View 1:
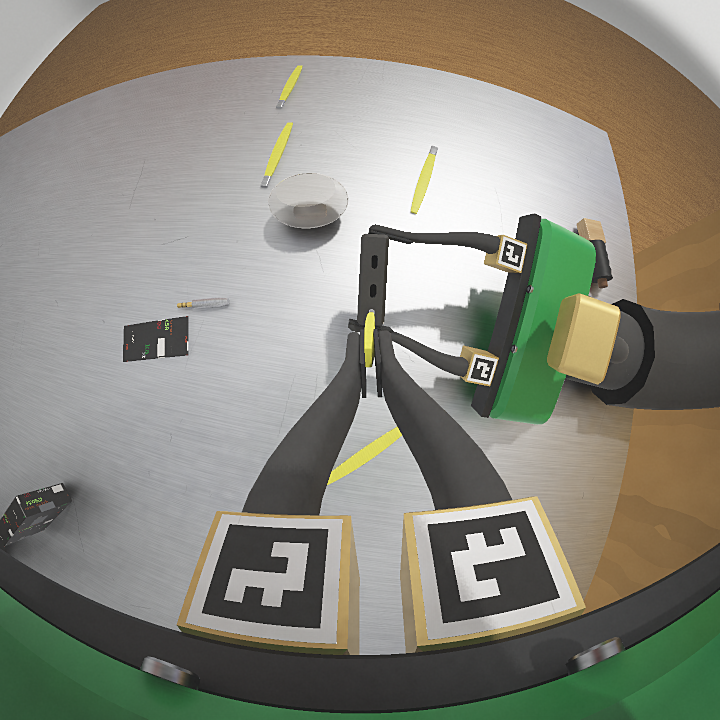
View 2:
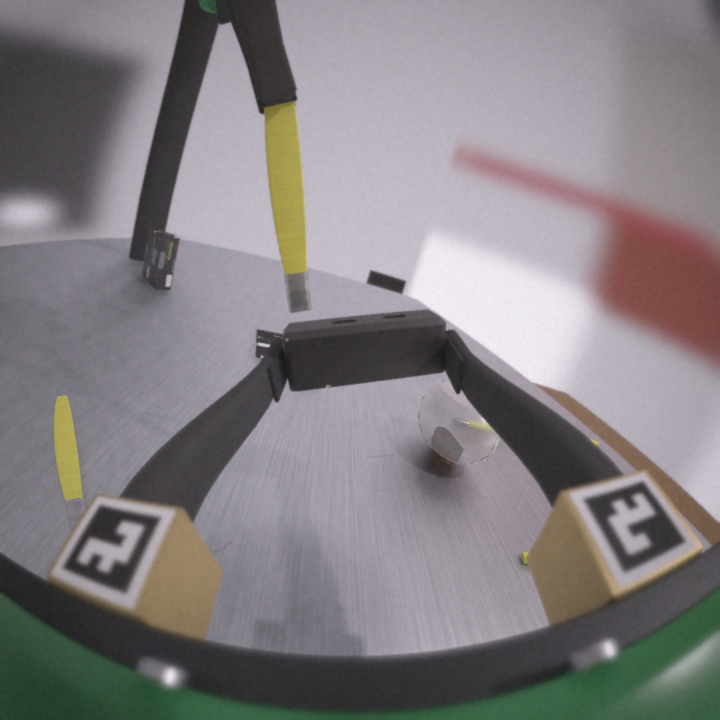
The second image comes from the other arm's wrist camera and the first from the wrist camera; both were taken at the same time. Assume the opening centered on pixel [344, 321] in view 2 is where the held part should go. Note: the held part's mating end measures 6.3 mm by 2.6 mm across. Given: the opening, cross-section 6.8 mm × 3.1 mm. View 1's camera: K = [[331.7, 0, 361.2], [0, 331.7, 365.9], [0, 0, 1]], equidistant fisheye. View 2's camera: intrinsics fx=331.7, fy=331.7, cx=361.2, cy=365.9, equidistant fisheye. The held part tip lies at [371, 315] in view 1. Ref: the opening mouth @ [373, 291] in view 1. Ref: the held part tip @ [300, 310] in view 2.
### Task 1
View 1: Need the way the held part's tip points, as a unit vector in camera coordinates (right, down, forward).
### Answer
[0.04, -0.30, 0.95]

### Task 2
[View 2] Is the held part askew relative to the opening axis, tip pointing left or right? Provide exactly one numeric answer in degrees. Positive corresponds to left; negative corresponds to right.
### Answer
-1.6

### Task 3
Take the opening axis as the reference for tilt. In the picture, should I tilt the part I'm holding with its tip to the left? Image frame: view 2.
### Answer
Yes

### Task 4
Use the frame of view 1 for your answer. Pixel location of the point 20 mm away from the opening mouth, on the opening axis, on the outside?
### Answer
[375, 293]

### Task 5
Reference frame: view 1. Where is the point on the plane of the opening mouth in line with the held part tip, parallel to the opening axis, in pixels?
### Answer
[371, 314]

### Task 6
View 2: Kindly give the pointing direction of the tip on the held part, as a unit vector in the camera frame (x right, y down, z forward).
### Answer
[0.09, 0.94, 0.34]

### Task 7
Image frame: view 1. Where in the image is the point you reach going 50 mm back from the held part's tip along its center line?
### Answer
[370, 338]

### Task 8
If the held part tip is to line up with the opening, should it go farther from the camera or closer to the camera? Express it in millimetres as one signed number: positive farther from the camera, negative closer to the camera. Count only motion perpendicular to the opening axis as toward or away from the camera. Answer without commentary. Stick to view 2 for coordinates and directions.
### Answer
0

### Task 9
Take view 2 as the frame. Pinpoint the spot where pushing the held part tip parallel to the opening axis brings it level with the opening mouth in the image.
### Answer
[302, 326]

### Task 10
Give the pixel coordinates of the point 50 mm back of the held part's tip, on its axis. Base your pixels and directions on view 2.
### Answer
[281, 129]

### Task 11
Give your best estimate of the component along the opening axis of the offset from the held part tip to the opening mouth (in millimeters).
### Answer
4 mm

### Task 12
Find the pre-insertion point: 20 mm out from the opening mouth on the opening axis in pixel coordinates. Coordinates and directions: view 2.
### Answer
[338, 247]

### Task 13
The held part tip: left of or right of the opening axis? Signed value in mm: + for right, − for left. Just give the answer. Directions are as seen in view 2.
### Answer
-11

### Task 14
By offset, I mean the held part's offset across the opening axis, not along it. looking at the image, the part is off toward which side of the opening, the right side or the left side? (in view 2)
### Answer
the left side

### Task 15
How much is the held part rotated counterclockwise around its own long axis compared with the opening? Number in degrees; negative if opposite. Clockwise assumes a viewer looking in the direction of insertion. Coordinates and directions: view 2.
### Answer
6.1

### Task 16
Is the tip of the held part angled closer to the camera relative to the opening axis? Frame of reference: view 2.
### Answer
yes
